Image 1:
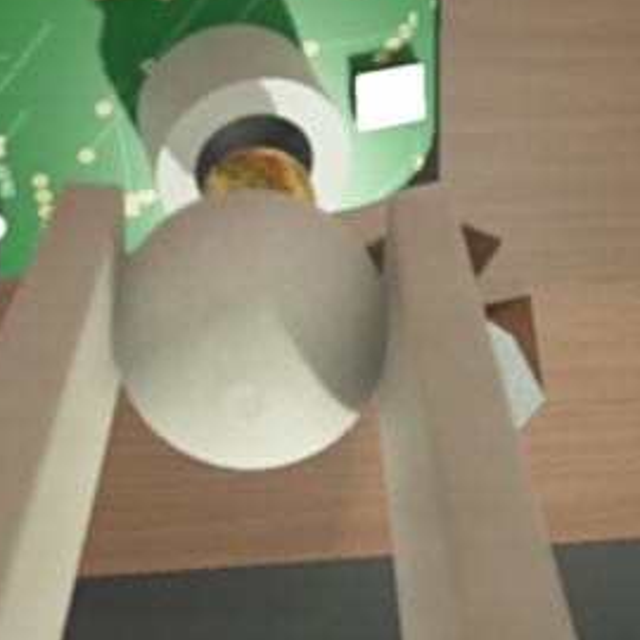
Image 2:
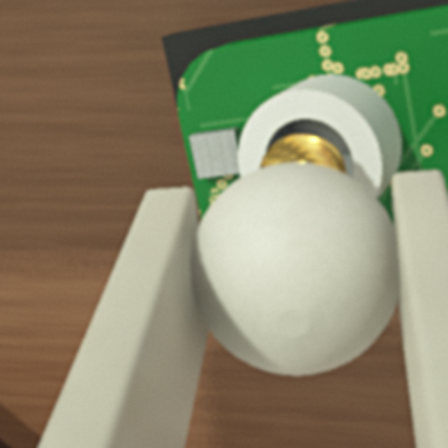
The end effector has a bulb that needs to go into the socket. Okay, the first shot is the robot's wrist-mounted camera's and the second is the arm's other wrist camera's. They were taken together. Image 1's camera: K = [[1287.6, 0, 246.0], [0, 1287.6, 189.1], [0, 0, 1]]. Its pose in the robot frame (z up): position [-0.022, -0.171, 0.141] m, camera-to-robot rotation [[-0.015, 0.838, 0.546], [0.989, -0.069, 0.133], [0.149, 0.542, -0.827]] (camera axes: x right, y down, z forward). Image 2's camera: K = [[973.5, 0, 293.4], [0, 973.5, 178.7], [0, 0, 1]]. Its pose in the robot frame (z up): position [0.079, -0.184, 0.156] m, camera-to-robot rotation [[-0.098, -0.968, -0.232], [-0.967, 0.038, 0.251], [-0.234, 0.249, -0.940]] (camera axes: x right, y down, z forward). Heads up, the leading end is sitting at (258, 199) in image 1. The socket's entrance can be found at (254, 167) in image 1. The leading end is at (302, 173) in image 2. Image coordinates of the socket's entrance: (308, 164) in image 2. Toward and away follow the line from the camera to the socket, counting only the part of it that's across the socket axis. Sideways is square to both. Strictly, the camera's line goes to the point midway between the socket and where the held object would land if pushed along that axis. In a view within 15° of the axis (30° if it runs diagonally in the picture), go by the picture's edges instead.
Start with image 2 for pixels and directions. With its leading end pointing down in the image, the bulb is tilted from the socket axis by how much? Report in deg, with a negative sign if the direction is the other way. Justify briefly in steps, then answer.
Leading end at (302, 173)
30 mm back along its center line: (295, 286)
If it were straight, that would be at (216, 246)
The difference has a component of 35.6 px down in the image
At about 8.95 px/mm, that's 35.6 / 8.95 = 4.0 mm
Its back end leans asin(4.0 / 30) = 8° that way, so its leading end points up in the image
So: -8

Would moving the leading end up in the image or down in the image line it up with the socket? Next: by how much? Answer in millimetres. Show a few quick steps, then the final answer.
Leading end at (302, 173), socket at (308, 164)
Gap along the axis ≈ 5.9 mm
Pushed straight in, it lands at (315, 163)
Its miss has a component of 1.6 px up in the image
Scale that way ≈ 6.97 px/mm
Offset = 1.6 / 6.97 = 0.2 mm
So: Down, 0.2 mm

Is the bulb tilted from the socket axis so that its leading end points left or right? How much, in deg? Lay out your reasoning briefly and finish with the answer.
Leading end at (302, 173)
30 mm back along its center line: (295, 286)
If it were straight, that would be at (216, 246)
The difference has a component of 74.2 px right
At about 9.03 px/mm, that's 74.2 / 9.03 = 8.2 mm
Its back end leans asin(8.2 / 30) = 16° that way, so its leading end points left
So: Left, 16°
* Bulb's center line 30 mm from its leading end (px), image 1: (248, 351)
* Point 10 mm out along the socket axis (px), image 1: (278, 219)
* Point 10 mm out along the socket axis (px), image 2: (285, 182)
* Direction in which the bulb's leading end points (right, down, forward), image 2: [0.03, -0.40, 0.92]
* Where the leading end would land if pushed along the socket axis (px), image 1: (245, 169)
